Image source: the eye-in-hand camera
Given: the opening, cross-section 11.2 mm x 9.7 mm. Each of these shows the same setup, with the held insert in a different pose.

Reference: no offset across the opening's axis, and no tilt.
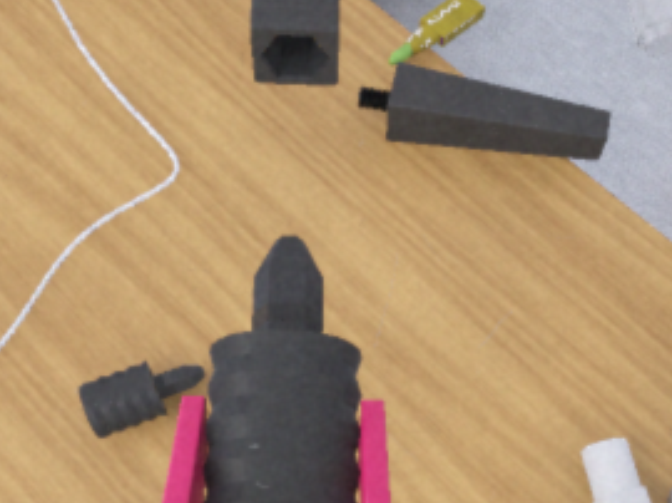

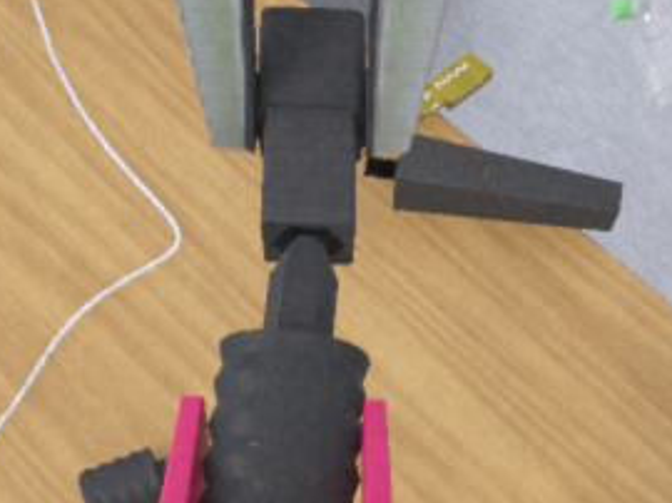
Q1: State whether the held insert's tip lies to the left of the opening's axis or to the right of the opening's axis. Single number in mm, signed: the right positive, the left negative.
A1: 0
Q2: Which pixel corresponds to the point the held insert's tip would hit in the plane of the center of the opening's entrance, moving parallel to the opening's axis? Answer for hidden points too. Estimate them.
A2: (308, 238)

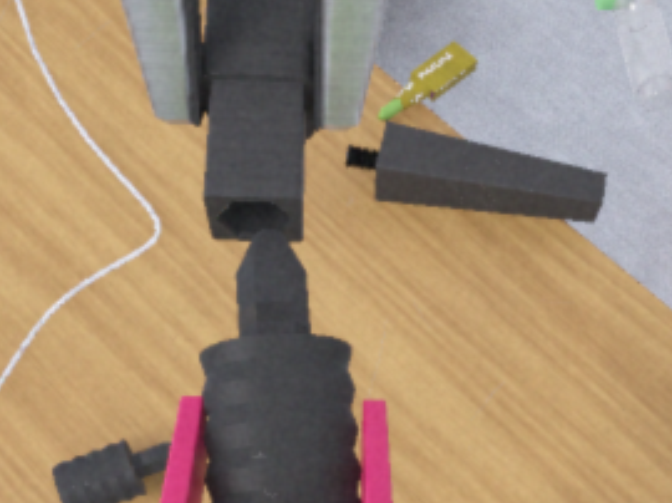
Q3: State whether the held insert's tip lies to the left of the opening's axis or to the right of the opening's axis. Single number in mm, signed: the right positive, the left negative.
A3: 2
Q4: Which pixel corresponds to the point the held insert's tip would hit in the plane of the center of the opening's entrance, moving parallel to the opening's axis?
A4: (269, 220)
